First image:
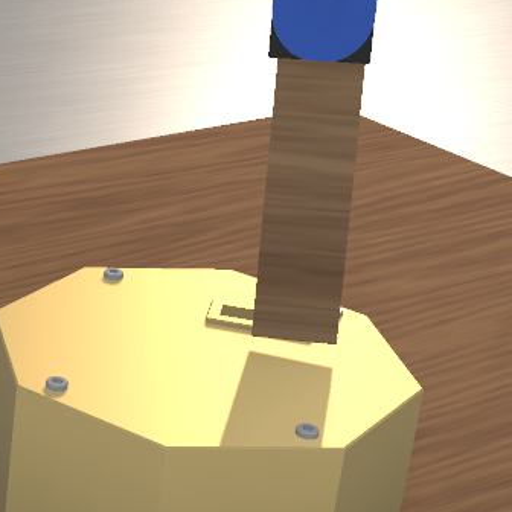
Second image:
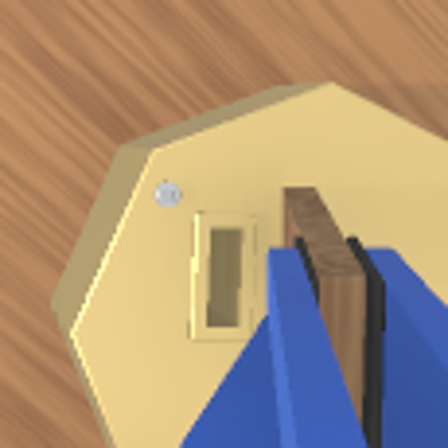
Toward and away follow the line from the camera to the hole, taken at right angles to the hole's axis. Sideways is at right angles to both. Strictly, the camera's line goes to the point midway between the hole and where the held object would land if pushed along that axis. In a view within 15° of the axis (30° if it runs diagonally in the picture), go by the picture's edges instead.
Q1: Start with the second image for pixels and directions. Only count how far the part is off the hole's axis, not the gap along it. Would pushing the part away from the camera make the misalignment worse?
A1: Yes
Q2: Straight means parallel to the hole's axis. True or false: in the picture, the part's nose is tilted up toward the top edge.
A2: True
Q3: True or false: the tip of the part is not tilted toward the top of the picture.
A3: False
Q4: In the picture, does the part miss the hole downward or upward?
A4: It misses upward in the picture.
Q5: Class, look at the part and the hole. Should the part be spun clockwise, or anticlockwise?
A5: clockwise
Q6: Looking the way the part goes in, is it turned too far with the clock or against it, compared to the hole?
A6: Against it
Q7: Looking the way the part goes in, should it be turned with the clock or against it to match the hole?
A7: With it
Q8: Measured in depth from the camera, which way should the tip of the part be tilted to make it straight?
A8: Toward the camera
